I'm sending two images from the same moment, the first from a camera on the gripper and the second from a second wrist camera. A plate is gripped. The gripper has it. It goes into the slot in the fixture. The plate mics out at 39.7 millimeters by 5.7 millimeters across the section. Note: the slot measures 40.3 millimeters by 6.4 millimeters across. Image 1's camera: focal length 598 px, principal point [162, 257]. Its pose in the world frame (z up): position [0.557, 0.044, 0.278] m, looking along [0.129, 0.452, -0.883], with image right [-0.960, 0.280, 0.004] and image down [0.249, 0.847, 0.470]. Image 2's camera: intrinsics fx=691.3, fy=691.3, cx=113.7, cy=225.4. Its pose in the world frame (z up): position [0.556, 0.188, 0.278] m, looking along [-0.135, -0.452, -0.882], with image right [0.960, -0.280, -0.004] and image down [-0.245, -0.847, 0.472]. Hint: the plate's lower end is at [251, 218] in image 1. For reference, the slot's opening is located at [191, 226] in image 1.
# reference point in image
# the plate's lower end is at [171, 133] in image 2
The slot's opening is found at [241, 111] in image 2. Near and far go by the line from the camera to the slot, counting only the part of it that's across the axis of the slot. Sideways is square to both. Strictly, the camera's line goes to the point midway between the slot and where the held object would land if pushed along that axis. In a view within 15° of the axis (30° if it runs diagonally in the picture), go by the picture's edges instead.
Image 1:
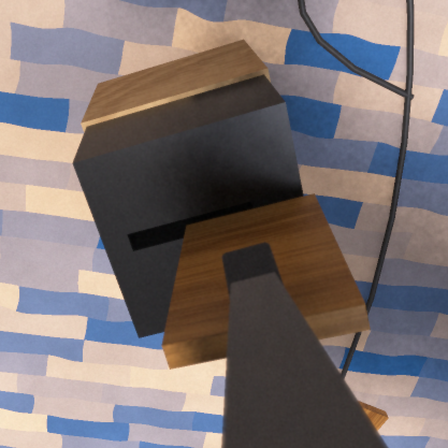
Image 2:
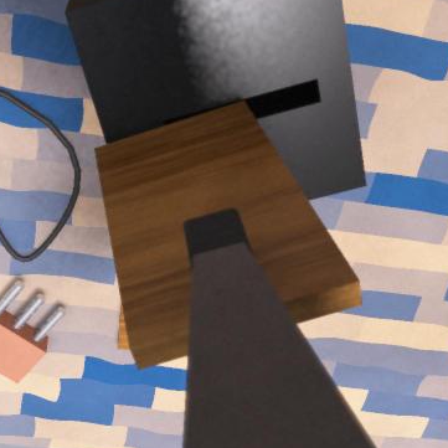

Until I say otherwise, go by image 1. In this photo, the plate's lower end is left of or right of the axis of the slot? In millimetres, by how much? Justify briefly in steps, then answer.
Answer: Tip at [251, 218], slot at [191, 226]
Gap along the axis ≈ 3.8 mm
Pushed straight in, it lands at [249, 213]
Its miss has a component of 60.2 px right
Scale that way ≈ 3.21 px/mm
Offset = 60.2 / 3.21 = 18.8 mm
=> Right, 18.8 mm
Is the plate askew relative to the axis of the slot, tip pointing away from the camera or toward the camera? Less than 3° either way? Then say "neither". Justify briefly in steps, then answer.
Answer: If it were straight, the plate would be seen about 26° from end-on
It's seen about 19° from end-on
Its back end leans 26 - 19 = 7° toward the camera, so its tip points away from the camera
=> Away
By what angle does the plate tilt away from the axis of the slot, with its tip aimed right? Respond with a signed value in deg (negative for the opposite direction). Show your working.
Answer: Tip at [251, 218]
20 mm back along its center line: [253, 241]
If it were straight, that would be at [261, 247]
The difference has a component of 6.0 px left
At about 3.66 px/mm, that's 6.0 / 3.66 = 1.6 mm
Its back end leans asin(1.6 / 20) = 5° that way, so its tip points right
=> 5
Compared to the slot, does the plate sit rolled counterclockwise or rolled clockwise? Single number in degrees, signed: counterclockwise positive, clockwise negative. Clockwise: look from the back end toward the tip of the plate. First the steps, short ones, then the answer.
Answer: Across its tip, its midline runs from [188, 233] to [316, 202]
Matched to the slot, that would run from [188, 232] to [316, 203]
So it's rolled about 1° counterclockwise
=> 1
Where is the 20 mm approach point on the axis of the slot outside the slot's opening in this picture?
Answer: [194, 256]
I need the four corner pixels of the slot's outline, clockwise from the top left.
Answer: [127, 234], [251, 201], [255, 219], [133, 251]
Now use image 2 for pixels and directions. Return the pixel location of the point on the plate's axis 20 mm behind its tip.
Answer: [185, 172]
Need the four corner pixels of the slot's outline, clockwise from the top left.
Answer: [162, 121], [317, 78], [321, 102], [168, 143]
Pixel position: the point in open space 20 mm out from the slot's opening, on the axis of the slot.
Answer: [254, 139]
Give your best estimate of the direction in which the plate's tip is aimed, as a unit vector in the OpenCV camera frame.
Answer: [-0.11, -0.55, 0.83]
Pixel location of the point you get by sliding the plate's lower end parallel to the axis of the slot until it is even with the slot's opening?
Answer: [170, 128]
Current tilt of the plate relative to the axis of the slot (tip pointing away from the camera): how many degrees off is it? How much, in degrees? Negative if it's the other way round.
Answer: -8
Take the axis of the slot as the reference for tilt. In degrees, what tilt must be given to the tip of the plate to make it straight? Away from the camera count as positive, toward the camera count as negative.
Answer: +8°
